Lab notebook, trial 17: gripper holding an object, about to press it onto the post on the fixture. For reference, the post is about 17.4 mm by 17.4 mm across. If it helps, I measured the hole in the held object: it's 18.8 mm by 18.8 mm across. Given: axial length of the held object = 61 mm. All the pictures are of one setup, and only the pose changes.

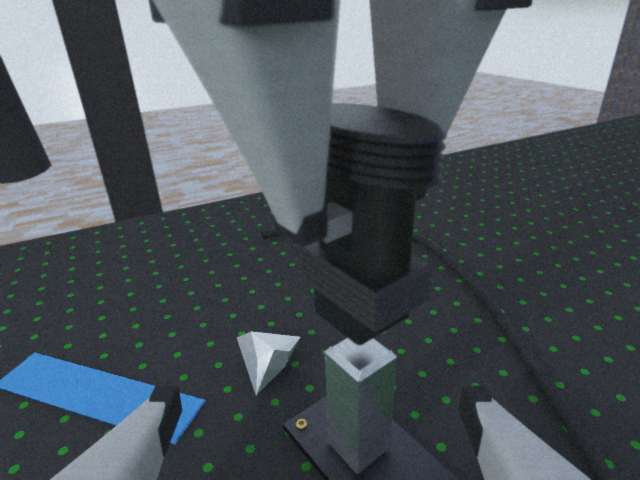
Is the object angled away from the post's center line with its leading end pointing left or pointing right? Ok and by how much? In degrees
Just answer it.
0°
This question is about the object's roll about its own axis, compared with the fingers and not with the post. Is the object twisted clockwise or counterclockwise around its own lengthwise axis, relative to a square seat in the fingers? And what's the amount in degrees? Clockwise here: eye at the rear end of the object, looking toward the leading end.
0°
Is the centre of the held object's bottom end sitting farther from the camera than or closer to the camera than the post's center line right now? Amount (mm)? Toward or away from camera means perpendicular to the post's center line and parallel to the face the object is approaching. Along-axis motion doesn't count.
0 mm
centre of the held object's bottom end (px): (361, 313)
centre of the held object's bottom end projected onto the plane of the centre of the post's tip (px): (360, 349)

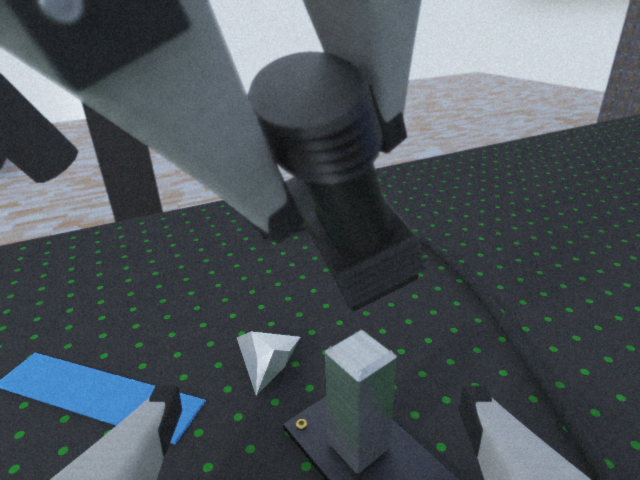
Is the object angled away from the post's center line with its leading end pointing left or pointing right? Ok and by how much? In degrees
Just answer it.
15° right
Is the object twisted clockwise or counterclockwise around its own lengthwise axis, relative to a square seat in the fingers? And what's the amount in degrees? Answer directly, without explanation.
21° clockwise
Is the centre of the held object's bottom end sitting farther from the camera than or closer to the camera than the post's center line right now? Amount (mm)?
2 mm farther
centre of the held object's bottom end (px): (371, 271)
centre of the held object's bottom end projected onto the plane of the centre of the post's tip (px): (368, 346)

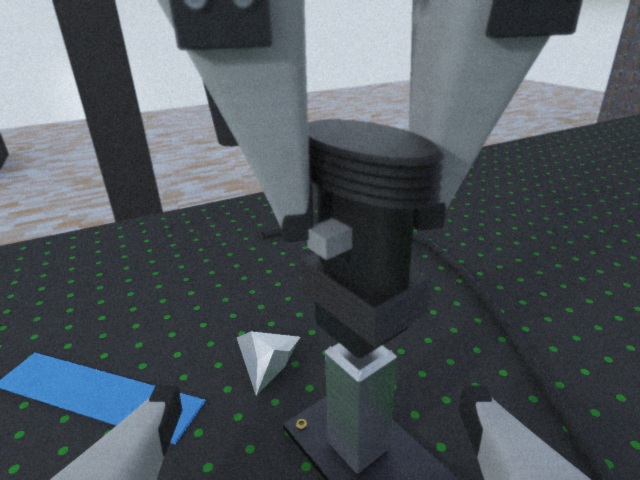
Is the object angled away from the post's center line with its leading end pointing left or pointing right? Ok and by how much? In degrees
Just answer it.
0°
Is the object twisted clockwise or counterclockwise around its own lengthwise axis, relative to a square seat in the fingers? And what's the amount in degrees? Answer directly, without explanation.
30° counterclockwise
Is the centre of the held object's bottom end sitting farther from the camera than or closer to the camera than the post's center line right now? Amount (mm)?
0 mm
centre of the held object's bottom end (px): (361, 325)
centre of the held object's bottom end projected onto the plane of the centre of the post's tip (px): (360, 350)

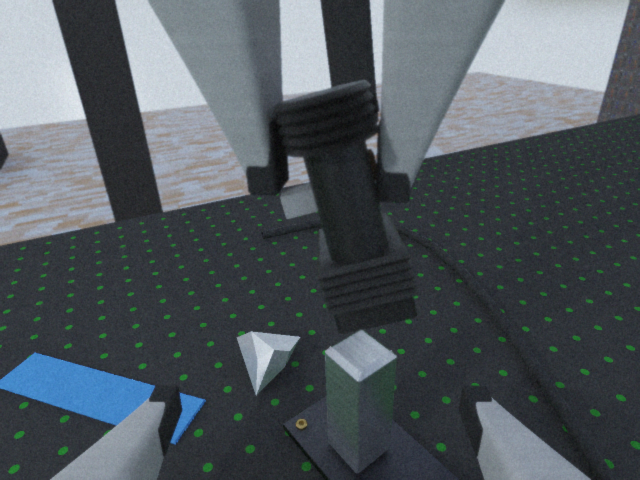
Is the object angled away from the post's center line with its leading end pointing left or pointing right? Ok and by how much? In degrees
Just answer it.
14° right
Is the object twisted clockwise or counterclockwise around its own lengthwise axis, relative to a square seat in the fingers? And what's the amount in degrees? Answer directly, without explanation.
13° counterclockwise
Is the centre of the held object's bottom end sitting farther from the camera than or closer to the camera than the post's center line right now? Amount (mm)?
7 mm closer
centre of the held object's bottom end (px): (373, 306)
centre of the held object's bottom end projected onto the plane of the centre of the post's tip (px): (371, 365)
